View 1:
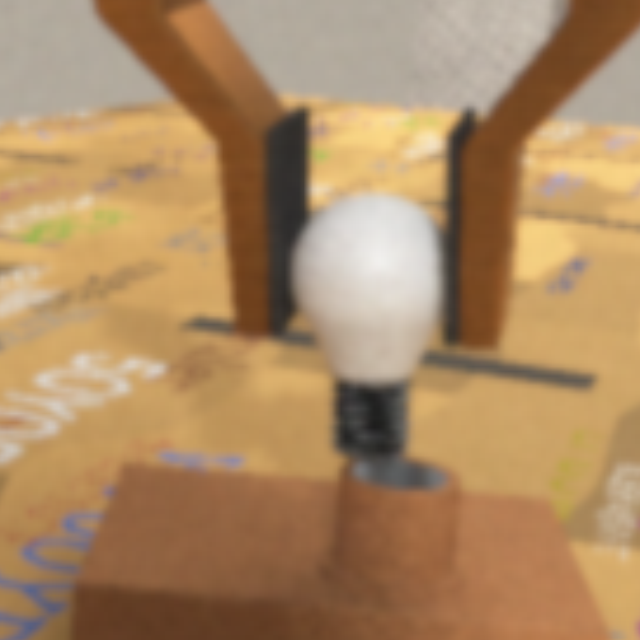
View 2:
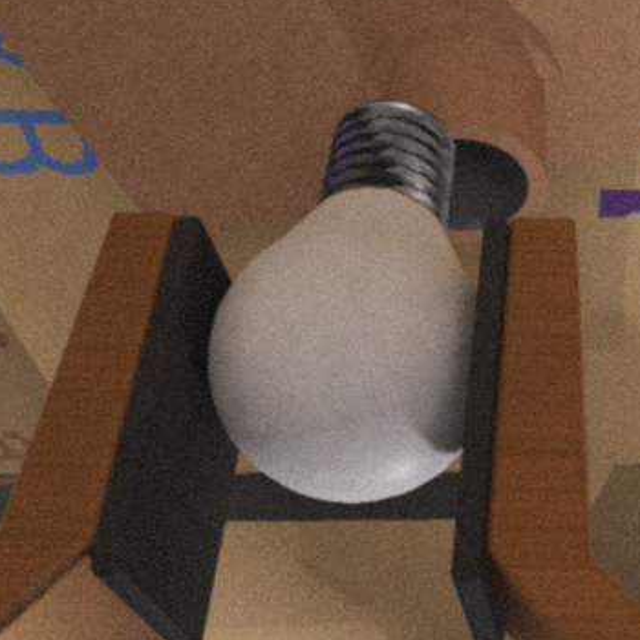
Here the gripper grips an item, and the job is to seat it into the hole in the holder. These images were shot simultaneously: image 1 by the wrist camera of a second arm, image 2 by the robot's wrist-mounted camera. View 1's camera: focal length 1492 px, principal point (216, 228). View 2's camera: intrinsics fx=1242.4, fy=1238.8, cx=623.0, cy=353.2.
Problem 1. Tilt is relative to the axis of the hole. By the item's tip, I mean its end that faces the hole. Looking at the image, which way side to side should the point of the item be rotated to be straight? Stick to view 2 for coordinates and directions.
Left
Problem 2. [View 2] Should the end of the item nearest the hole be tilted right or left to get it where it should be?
left
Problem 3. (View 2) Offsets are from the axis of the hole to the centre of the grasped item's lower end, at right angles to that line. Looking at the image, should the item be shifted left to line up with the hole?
No
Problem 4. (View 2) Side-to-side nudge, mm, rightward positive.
6.8 mm
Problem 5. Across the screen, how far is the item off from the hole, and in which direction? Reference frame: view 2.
6.8 mm to the left
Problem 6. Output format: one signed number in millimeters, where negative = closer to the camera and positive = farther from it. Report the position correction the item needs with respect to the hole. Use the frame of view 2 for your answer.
6.0
